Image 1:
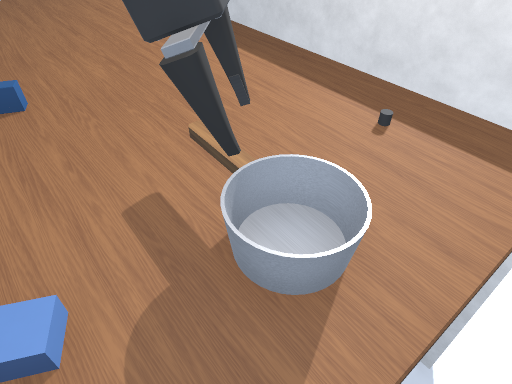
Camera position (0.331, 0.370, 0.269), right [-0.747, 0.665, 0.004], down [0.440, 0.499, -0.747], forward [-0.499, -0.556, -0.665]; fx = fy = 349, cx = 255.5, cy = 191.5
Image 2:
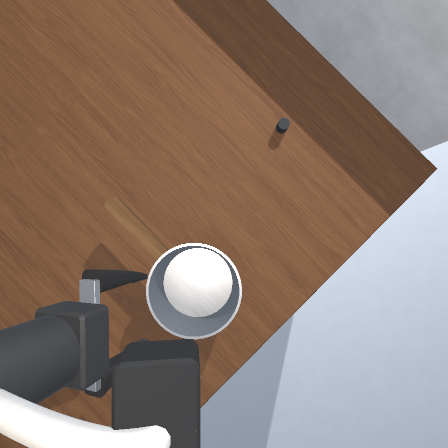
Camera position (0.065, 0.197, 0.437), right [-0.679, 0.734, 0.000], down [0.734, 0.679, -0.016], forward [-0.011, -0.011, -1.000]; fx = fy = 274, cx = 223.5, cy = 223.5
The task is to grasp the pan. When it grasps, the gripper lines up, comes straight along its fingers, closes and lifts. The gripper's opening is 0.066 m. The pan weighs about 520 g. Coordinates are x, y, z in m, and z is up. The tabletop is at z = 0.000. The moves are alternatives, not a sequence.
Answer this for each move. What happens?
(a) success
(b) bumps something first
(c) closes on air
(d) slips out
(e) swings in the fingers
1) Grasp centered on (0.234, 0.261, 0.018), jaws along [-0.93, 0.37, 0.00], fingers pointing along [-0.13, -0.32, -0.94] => c
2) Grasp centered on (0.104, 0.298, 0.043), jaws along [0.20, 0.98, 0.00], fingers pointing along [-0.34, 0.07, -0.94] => b
